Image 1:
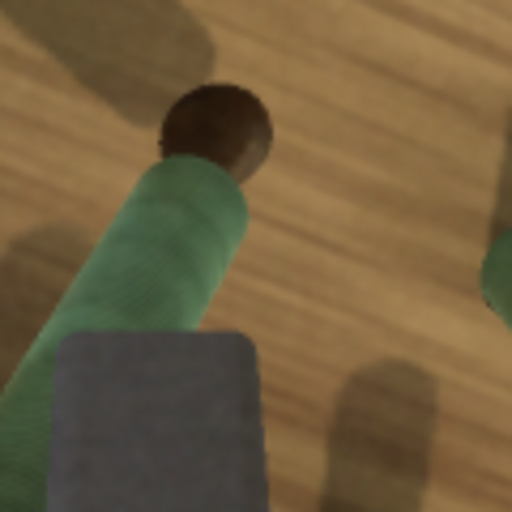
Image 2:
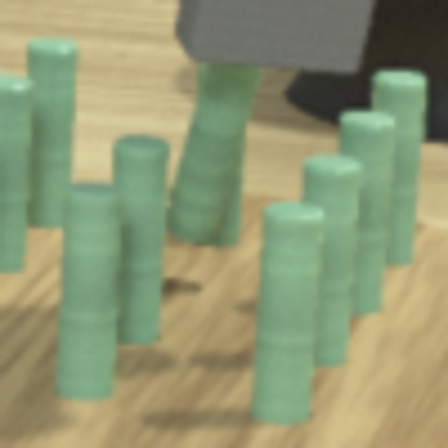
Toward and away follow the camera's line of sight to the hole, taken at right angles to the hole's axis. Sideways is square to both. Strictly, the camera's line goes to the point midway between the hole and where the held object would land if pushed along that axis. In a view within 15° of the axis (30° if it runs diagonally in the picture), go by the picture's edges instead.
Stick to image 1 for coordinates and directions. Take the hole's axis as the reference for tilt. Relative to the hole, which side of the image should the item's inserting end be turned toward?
Left

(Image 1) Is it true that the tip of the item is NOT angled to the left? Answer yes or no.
yes

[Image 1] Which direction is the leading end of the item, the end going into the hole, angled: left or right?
right

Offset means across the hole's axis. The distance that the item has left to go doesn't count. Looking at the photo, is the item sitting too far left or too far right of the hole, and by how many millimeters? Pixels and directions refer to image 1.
Too far left, 3.3 mm
